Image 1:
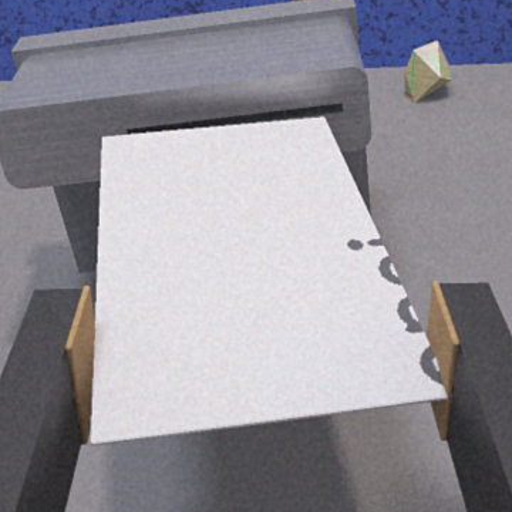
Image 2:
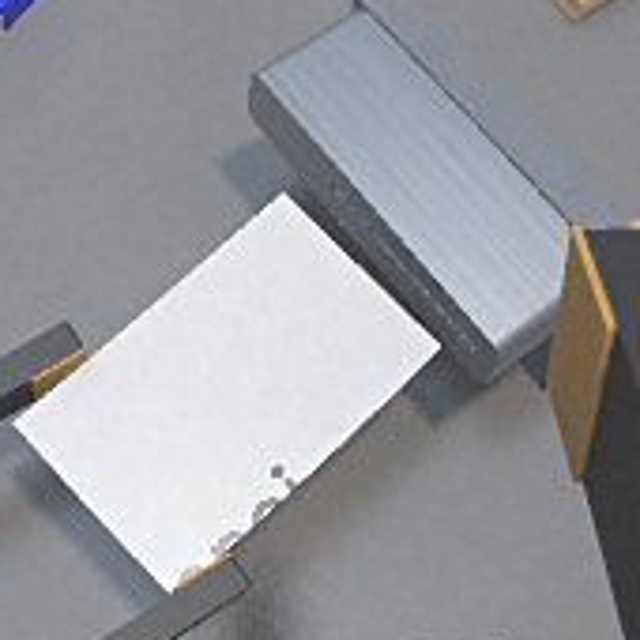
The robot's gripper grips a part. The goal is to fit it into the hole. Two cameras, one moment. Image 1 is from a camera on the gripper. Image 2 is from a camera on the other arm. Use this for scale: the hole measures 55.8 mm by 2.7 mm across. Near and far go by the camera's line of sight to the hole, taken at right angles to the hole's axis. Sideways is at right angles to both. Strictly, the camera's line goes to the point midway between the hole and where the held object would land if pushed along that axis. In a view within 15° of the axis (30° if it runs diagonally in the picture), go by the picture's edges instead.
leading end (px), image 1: [214, 128]
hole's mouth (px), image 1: [234, 120]
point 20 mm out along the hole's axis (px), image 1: [233, 161]
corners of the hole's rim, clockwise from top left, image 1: [126, 129], [342, 102], [343, 112], [128, 138]
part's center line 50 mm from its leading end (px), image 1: [243, 262]
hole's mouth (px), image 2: [402, 266]
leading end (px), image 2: [361, 269]
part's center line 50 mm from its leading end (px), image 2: [209, 407]
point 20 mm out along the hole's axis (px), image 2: [337, 310]
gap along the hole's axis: 10.1 mm
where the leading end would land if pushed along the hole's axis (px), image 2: [393, 247]
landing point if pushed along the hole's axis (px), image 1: [216, 109]

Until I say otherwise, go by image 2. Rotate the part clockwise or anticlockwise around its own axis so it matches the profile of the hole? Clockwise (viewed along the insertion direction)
anticlockwise

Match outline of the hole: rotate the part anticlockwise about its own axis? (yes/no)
yes

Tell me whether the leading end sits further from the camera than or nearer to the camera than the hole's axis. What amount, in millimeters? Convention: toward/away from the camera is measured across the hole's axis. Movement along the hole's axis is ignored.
nearer, 2.7 mm

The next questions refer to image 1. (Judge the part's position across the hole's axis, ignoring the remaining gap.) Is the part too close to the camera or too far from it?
Too close

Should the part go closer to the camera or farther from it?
Farther
